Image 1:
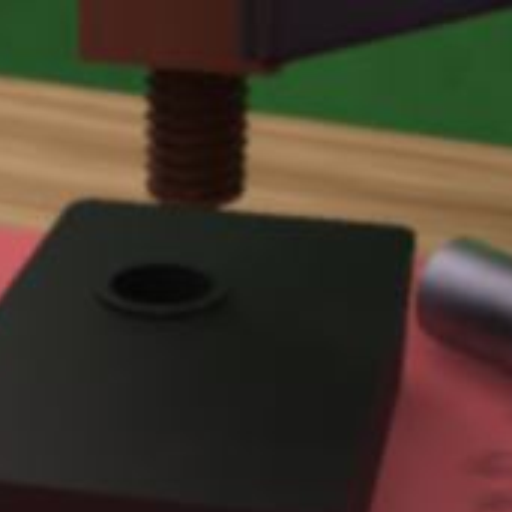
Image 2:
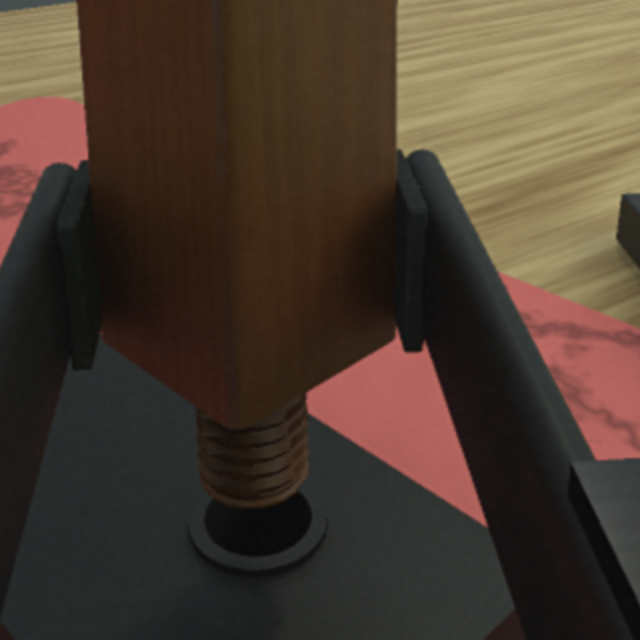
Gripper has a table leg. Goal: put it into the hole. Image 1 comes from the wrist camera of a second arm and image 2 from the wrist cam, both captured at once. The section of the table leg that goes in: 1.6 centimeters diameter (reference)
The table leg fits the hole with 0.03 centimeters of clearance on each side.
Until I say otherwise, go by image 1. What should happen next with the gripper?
Move the table leg 5.3 mm to the left and 3.3 mm nearer to the camera. Then push it straight in.
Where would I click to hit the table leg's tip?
(195, 191)
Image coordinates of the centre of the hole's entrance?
(161, 284)
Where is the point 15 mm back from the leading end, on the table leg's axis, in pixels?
(197, 92)
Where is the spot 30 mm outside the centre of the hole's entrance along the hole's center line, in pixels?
(161, 88)
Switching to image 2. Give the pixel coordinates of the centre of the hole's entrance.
(258, 516)
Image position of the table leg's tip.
(253, 472)
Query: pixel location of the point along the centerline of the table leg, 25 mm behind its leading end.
(248, 320)
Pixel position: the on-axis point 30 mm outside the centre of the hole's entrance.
(254, 349)
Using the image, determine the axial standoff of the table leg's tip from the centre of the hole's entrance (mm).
13.5
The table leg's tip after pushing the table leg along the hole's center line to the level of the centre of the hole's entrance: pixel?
(255, 546)
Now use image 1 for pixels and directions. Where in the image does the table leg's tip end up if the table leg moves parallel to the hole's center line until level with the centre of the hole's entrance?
(194, 275)
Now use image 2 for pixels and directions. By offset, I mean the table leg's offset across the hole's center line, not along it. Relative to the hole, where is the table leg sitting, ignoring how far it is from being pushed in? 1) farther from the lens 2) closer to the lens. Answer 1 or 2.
2
